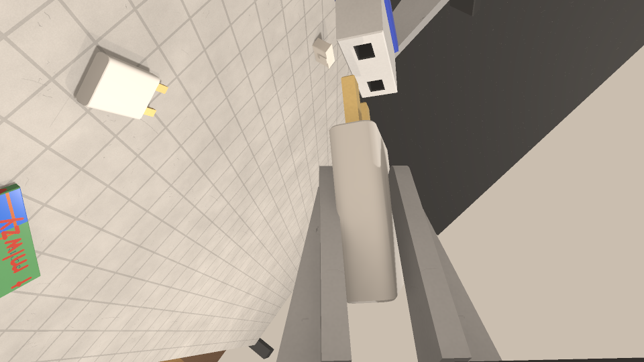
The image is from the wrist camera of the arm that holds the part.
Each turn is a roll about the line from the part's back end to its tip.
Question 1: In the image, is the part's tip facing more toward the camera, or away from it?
Away
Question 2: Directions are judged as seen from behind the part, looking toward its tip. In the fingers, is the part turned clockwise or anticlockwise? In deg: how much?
18° anticlockwise
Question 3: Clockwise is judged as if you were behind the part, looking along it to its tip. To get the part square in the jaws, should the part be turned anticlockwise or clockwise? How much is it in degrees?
18° clockwise
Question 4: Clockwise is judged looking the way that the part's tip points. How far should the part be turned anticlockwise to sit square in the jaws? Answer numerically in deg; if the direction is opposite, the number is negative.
-18
